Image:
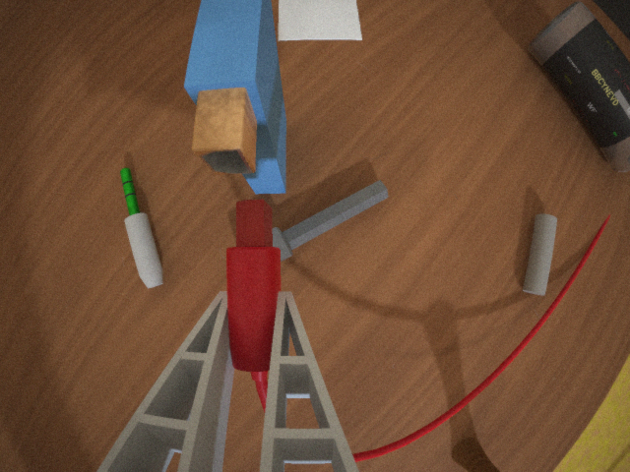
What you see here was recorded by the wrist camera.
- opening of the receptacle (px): [226, 163]
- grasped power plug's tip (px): [254, 204]
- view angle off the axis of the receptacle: 72°
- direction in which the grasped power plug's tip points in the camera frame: [-0.02, -1.00, 0.06]
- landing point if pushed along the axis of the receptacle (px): [255, 181]
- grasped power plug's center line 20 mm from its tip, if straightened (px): [254, 276]

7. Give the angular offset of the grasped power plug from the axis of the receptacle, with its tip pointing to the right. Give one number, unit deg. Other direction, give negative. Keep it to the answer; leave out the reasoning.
-1

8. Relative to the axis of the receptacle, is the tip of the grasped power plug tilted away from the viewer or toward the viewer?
toward

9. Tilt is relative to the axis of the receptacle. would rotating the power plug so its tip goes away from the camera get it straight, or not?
yes

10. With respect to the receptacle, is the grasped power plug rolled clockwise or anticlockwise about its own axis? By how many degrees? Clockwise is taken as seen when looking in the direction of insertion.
2° anticlockwise

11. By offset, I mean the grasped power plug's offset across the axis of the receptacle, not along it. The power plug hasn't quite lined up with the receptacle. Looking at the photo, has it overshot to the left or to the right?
It has overshot to the right.

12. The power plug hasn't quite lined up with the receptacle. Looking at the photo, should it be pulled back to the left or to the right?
It should be pulled back to the left.

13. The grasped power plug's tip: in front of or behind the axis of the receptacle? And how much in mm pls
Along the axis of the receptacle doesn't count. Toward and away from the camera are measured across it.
16.5 mm behind

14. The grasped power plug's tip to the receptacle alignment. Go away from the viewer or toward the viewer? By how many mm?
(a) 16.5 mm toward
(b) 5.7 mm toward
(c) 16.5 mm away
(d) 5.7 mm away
a
